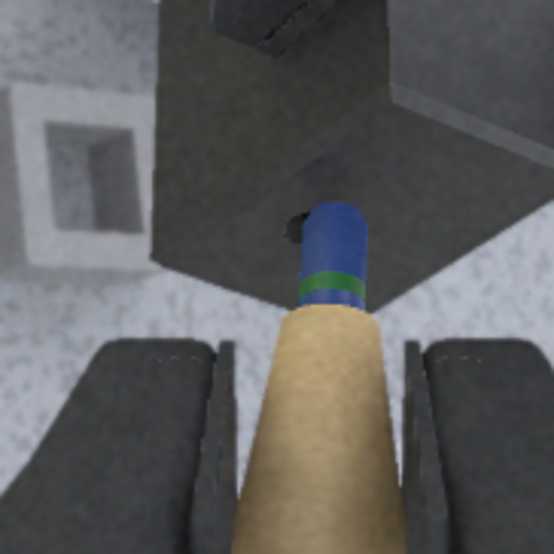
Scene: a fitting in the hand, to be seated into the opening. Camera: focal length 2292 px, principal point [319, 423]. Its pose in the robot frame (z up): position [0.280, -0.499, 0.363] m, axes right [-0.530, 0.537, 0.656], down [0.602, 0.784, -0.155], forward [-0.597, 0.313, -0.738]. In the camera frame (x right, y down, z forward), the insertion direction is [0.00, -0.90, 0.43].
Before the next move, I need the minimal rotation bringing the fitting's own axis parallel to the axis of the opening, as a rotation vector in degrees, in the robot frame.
[1, -2, 2]
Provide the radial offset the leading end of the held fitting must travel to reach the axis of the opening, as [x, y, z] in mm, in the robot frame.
[-0.8, 2.5, -4.6]
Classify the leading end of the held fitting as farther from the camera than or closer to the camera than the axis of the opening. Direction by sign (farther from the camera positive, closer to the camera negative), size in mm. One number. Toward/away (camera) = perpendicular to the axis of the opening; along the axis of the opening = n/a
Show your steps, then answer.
Tip at [336, 214], opening at [319, 230]
Gap along the axis ≈ 1.7 mm
Pushed straight in, it lands at [336, 195]
Its miss has a component of 34.4 px closer to the camera
Scale that way ≈ 6.69 px/mm
Offset = 34.4 / 6.69 = 5.1 mm
Final answer: -5.1
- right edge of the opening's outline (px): [355, 230]
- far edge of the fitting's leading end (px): [336, 227]
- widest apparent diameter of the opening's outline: 72 px
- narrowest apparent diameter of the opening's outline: 36 px
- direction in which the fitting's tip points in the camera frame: [0.05, -0.90, 0.43]
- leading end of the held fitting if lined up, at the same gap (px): [319, 248]
